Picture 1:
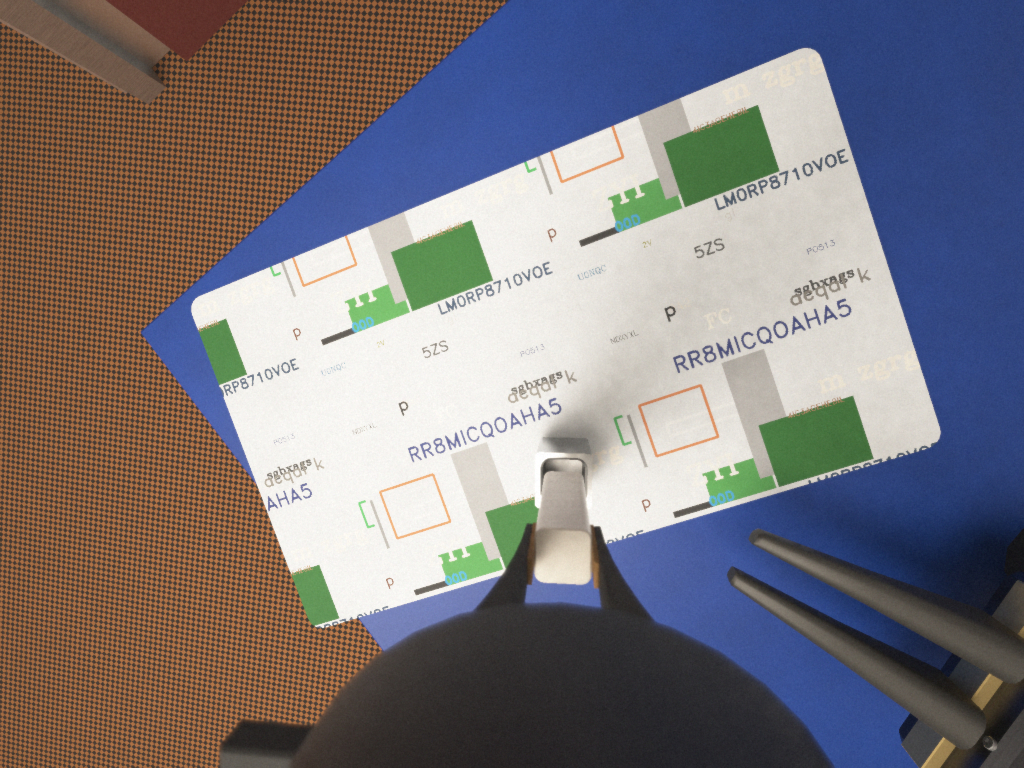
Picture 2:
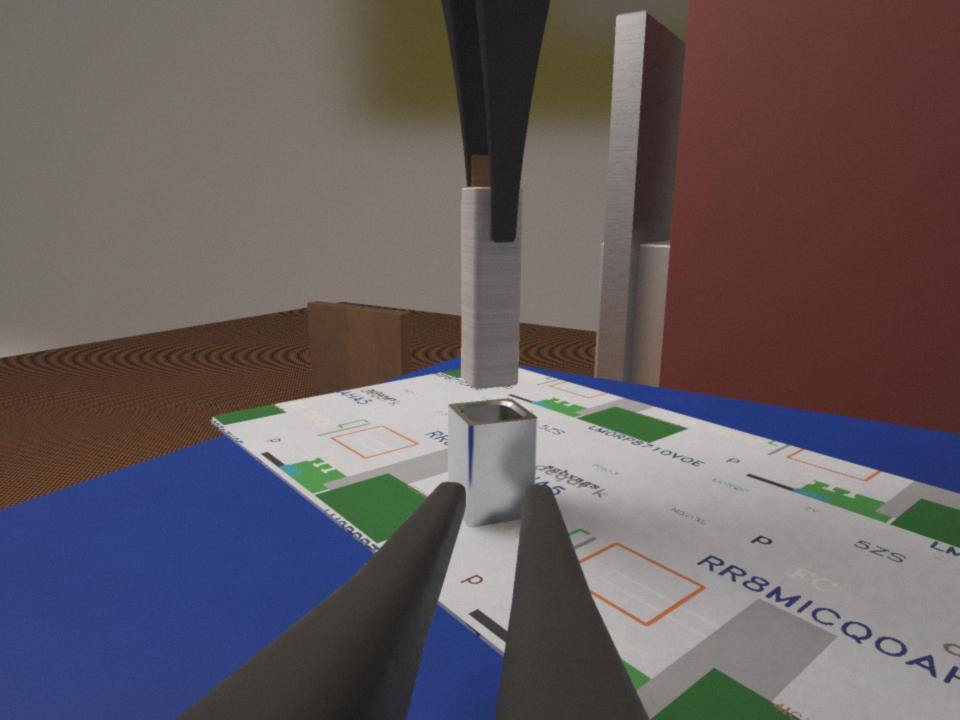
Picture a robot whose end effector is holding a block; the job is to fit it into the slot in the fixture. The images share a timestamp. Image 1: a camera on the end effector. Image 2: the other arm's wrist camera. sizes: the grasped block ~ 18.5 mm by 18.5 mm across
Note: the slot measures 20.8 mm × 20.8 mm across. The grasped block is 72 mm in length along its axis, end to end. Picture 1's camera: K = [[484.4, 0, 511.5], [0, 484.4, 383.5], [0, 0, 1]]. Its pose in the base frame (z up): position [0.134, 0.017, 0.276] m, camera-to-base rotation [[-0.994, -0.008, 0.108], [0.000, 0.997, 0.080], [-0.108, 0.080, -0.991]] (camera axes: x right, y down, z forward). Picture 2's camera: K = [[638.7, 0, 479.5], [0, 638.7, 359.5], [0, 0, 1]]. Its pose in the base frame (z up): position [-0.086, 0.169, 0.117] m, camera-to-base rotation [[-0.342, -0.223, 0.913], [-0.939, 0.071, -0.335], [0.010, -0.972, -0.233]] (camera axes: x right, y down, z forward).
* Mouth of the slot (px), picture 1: [563, 481]
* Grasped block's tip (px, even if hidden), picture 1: [563, 490]
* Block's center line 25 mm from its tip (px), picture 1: [563, 508]
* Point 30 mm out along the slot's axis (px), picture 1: [563, 500]
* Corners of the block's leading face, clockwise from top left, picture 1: [545, 471], [582, 472], [582, 509], [544, 508]
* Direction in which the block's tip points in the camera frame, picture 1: [0.11, -0.08, 0.99]
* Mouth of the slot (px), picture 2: [491, 411]
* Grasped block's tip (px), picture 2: [489, 381]
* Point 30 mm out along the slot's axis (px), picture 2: [492, 335]
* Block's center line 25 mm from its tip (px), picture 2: [490, 316]
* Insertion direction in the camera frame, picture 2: [-0.01, 0.97, 0.23]
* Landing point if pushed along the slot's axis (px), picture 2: [488, 411]
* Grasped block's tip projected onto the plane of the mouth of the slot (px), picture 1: [563, 483]
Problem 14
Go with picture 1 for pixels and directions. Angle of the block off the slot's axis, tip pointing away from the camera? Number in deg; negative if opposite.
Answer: 0.0
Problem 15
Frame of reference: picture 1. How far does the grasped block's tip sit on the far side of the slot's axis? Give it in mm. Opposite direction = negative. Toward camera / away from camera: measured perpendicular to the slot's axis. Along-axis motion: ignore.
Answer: 1.1
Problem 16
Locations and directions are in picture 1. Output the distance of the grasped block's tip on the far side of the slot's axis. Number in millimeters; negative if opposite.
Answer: 1.1
